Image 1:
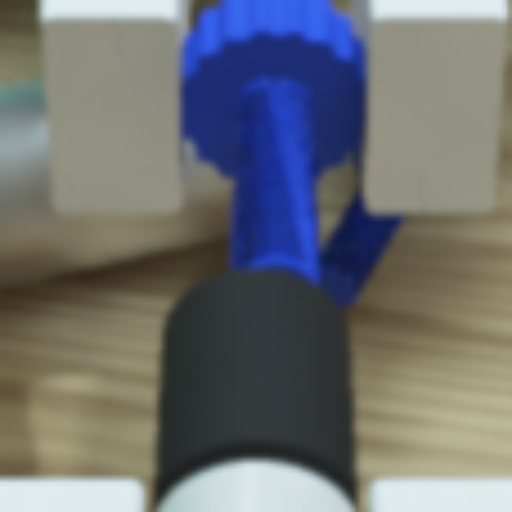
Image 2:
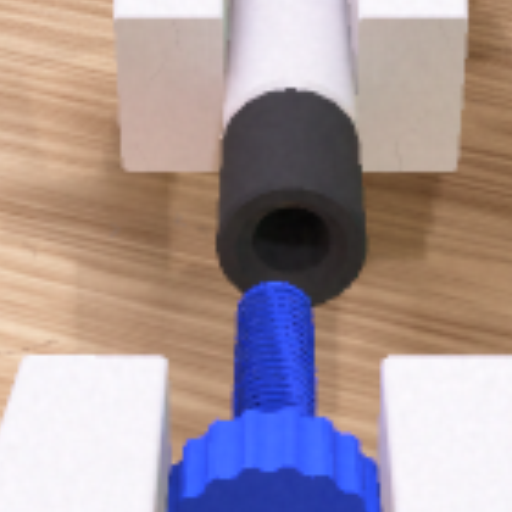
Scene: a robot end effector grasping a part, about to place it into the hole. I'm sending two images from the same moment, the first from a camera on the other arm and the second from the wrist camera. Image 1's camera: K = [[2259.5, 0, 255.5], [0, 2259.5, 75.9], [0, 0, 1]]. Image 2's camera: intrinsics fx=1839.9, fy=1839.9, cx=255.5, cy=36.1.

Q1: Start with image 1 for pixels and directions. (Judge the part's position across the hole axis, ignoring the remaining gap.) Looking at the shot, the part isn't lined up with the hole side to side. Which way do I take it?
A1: Left
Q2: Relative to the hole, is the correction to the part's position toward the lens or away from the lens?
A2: Toward the lens
